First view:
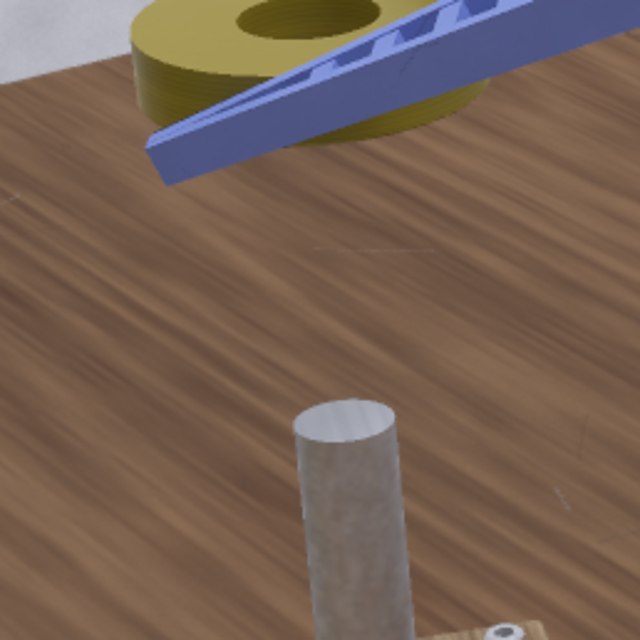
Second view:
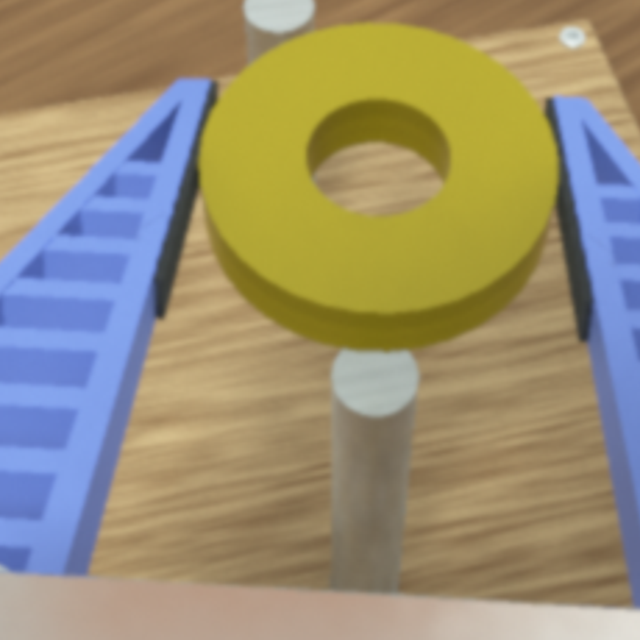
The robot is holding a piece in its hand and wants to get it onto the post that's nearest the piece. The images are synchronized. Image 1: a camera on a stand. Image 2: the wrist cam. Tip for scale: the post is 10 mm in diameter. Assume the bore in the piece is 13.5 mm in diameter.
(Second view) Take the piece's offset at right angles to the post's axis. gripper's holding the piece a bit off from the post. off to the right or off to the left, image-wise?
to the left
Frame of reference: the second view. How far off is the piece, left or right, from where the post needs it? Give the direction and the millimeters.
0.7 mm left
